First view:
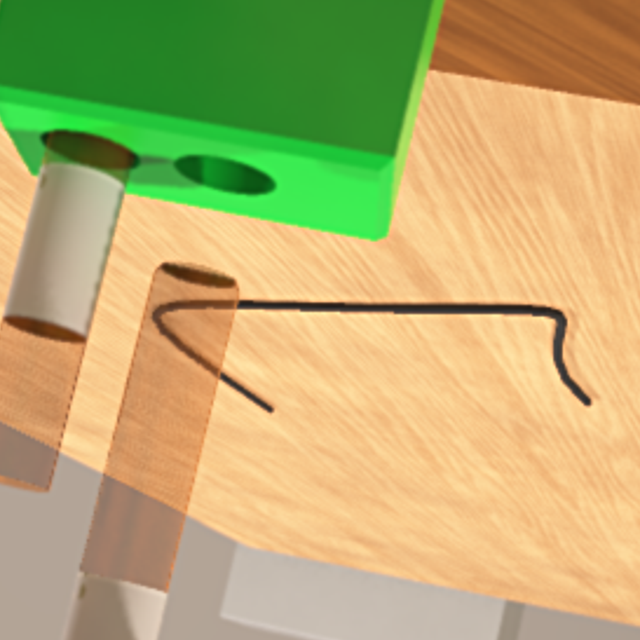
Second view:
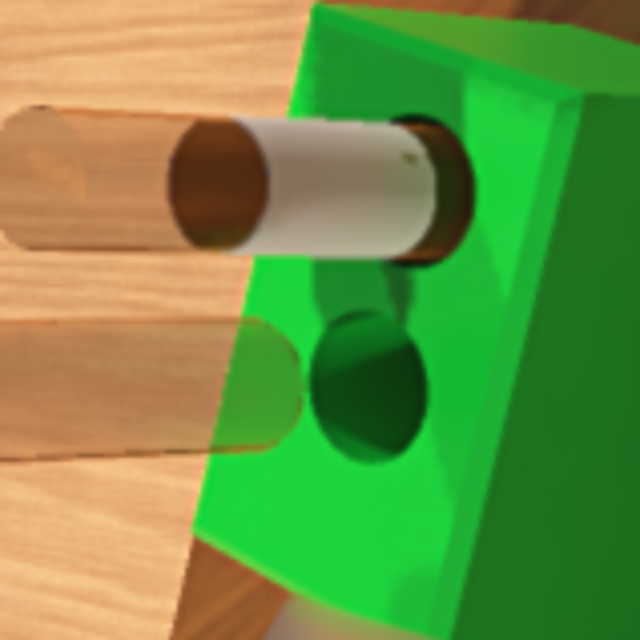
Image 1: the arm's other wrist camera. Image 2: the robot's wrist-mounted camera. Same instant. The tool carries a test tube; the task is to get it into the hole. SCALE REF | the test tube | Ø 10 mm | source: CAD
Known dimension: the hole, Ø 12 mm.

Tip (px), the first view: [198, 275]
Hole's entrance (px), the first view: [224, 175]
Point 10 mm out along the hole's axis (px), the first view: [204, 259]
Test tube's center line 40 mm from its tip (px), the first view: [113, 620]
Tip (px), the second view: [259, 384]
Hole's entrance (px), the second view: [367, 386]
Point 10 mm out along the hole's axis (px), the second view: [278, 389]
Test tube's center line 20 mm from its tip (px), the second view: [64, 389]
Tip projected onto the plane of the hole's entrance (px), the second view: [363, 381]
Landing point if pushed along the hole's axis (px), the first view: [222, 176]
